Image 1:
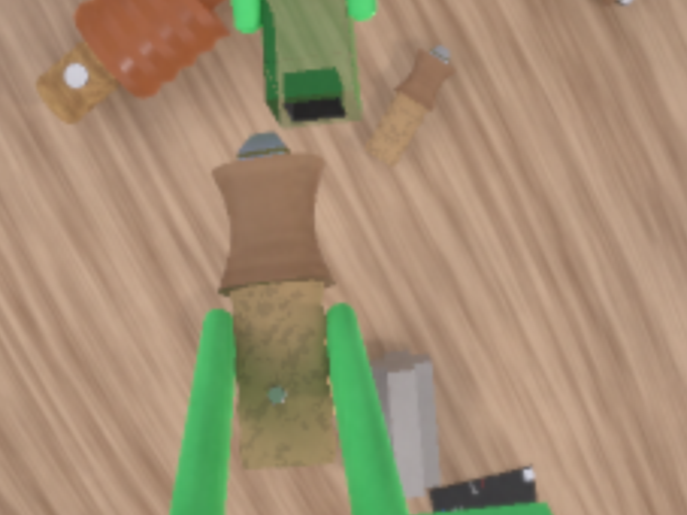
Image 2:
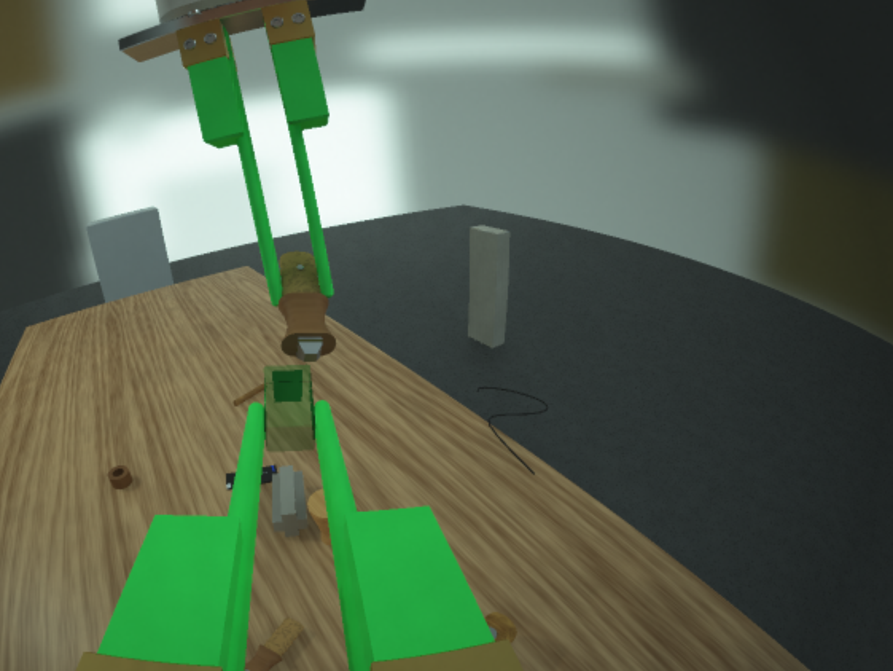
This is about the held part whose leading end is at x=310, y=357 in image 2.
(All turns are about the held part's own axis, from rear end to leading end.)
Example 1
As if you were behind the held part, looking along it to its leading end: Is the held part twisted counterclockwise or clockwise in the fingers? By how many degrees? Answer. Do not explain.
Counterclockwise, 15.1 degrees

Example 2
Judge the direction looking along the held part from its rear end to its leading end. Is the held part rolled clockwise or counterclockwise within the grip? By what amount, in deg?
Counterclockwise, 15.1 degrees

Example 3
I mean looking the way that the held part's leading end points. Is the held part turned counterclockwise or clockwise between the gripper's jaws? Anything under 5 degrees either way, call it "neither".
Counterclockwise

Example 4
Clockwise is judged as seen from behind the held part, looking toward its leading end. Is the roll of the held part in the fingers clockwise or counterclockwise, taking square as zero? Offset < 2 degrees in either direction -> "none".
Counterclockwise
